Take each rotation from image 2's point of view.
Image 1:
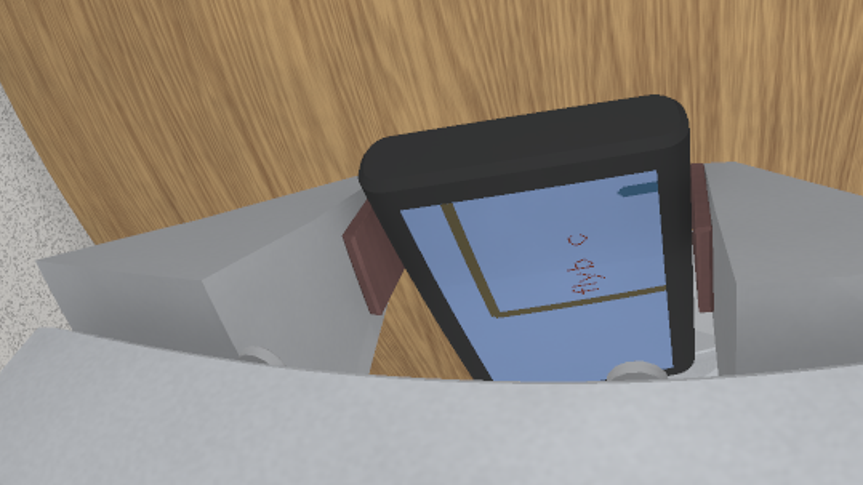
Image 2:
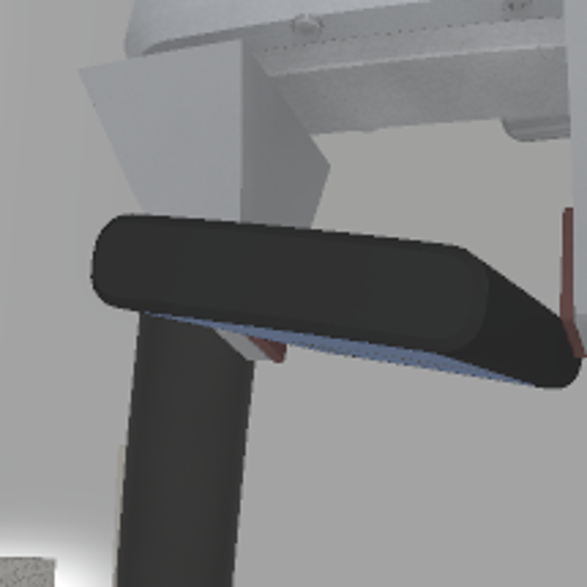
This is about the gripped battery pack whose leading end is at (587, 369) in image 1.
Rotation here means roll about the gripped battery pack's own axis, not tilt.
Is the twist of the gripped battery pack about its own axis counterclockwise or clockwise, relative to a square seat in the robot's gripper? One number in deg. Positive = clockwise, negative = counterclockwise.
+10

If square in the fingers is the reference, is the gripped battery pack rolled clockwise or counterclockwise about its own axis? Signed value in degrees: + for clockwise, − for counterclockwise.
+10
